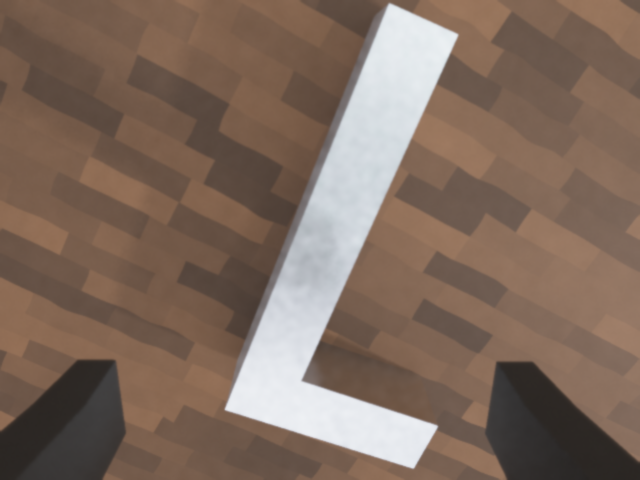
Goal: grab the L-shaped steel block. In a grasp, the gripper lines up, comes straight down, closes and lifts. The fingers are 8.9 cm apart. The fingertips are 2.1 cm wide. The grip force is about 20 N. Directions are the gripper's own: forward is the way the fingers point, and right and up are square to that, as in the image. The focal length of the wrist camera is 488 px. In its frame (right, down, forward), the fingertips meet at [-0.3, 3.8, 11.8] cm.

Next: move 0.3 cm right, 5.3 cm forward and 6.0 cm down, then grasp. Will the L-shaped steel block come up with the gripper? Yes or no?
No
